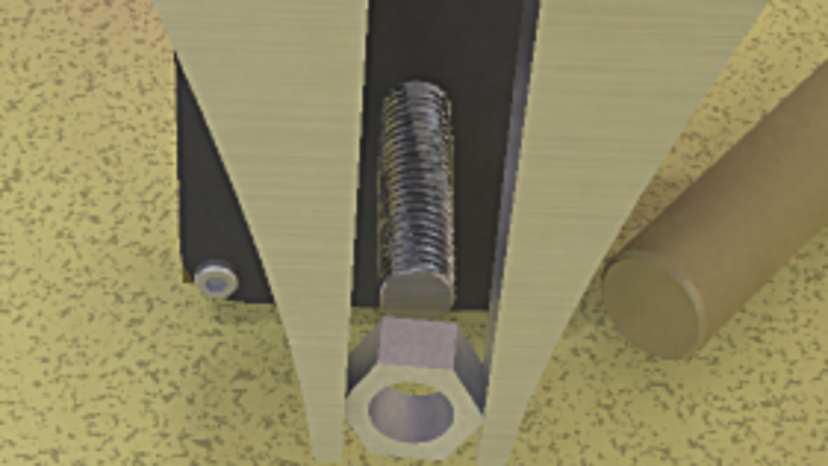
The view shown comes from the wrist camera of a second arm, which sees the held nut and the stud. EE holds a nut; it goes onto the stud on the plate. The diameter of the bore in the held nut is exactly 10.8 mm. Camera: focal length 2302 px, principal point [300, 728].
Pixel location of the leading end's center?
[416, 365]
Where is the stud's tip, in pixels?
[416, 298]
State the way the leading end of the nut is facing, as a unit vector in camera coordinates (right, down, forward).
[0.10, -0.80, 0.59]
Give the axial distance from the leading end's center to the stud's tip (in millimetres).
9.1 mm
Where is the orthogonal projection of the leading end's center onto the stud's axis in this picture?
[417, 348]
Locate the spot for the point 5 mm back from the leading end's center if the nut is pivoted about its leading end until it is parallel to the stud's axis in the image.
[416, 393]
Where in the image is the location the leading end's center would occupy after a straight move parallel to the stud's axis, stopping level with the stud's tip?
[415, 314]
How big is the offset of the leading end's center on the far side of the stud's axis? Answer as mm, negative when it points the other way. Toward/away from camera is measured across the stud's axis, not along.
+2.8
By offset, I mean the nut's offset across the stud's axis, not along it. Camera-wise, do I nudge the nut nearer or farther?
nearer
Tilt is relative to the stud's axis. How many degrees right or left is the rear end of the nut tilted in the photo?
5° left.
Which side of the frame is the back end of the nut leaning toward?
Left
